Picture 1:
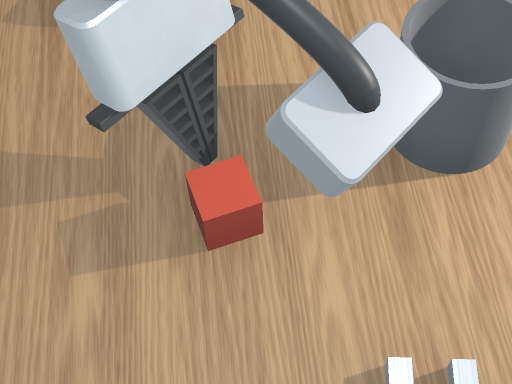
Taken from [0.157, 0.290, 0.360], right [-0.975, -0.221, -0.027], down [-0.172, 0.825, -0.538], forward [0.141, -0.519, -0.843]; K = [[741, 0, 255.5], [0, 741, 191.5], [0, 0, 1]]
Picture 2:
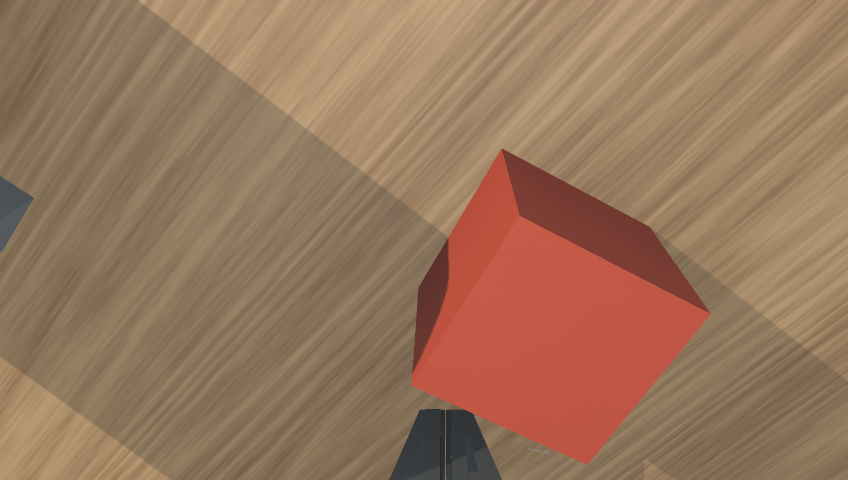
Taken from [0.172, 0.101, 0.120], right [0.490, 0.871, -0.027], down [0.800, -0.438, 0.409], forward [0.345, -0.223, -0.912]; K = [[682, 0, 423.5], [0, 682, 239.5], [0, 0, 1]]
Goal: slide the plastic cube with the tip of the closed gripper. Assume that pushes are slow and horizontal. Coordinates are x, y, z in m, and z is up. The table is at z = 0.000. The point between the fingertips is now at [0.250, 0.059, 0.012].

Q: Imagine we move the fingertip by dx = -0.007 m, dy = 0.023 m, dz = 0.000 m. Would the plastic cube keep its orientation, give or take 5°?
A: No.
